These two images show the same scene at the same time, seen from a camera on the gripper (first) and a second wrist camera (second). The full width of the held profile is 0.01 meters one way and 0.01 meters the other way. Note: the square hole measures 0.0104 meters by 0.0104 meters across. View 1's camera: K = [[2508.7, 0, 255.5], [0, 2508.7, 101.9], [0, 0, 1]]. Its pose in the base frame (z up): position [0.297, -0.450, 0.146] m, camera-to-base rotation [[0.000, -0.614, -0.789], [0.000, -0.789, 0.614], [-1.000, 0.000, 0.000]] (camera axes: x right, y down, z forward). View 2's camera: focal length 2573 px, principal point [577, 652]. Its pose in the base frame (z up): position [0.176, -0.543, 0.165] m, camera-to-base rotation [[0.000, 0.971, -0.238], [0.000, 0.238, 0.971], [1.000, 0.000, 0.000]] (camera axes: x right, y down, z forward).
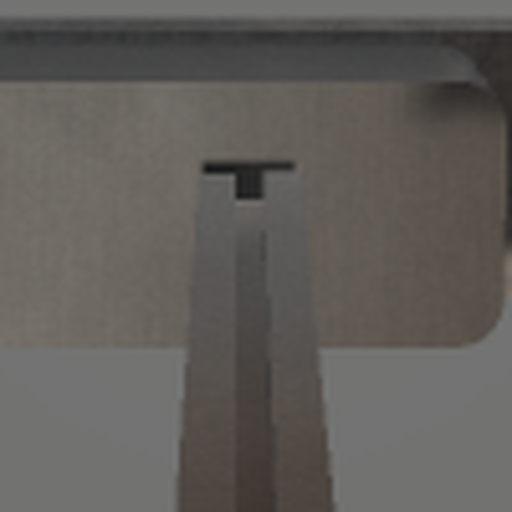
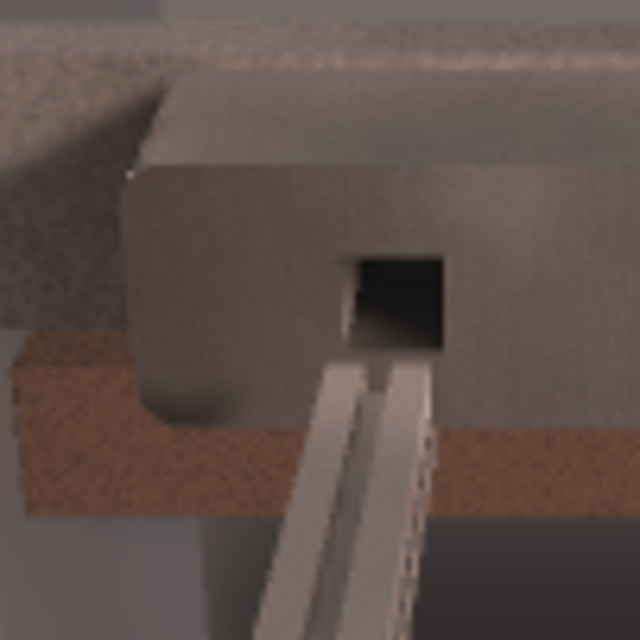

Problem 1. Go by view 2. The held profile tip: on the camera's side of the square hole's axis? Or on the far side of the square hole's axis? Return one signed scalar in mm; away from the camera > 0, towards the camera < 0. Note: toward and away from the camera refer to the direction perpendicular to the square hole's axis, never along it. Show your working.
Leading end at [380, 413], square hole at [392, 304]
Gap along the axis ≈ 20.6 mm
Pushed straight in, it lands at [393, 330]
Its miss has a component of 24.7 px away from the camera
Scale that way ≈ 9.0 px/mm
Offset = 24.7 / 9.0 = 2.7 mm
Answer: 2.7
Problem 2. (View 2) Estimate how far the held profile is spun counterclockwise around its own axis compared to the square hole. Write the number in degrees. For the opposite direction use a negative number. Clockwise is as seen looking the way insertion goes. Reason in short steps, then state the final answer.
Across its leading end, its midline runs from [328, 413] to [432, 413]
Matched to the square hole, that would run from [328, 413] to [432, 413]
So it's rolled about 0°
Answer: 0
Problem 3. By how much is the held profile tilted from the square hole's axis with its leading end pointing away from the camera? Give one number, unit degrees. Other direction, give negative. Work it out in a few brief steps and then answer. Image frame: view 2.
If it were straight, the held profile would be seen about 25° from end-on
It's seen about 22° from end-on
Its rear end leans 25 - 22 = 3° towards the camera, so its leading end points away from the camera
Answer: 3
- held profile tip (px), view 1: [249, 222]
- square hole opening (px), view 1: [250, 210]
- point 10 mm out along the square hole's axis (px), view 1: [249, 228]
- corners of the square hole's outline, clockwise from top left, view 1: [201, 162], [298, 162], [298, 257], [201, 257]
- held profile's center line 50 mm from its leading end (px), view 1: [251, 380]
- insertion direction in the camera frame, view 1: [0.00, -0.15, 0.99]
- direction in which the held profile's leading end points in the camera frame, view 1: [-0.01, -0.20, 0.98]
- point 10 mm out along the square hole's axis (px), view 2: [386, 343]
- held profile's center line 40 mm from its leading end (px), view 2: [344, 589]
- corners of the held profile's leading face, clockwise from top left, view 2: [326, 364], [431, 364], [433, 461], [331, 461]
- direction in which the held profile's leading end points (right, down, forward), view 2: [0.01, -0.45, 0.89]
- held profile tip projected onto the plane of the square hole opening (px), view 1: [249, 184]
